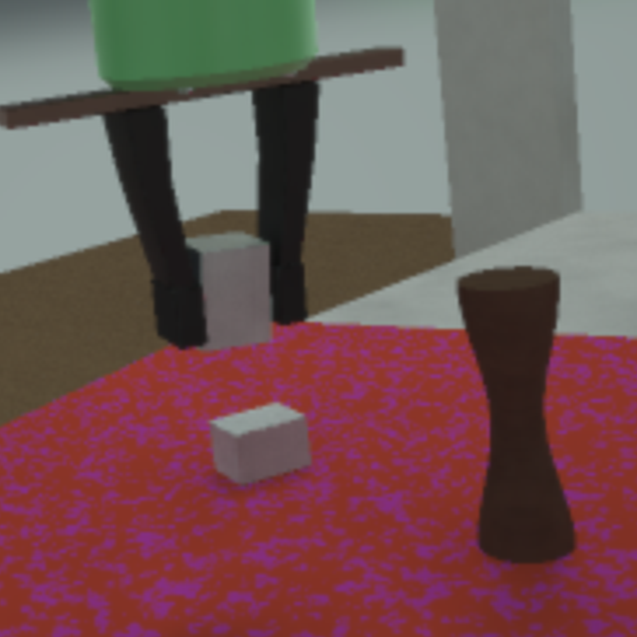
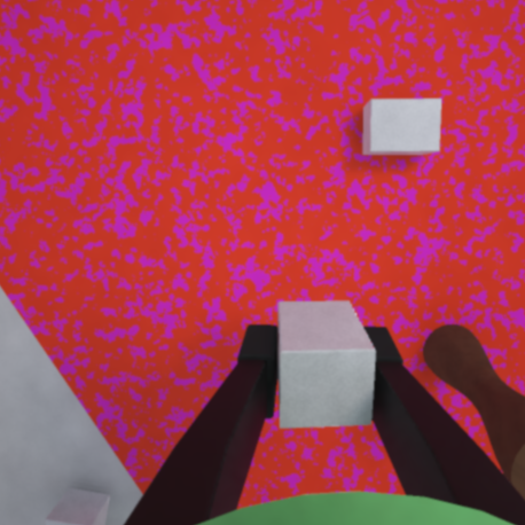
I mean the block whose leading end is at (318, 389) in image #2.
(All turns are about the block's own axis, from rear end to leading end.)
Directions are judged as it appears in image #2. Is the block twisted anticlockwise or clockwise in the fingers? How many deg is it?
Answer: anticlockwise, 4°
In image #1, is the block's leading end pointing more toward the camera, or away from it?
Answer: toward
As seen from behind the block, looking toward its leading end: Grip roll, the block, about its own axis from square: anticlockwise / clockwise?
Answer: anticlockwise
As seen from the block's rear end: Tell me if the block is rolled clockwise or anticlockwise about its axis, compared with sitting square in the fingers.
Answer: anticlockwise
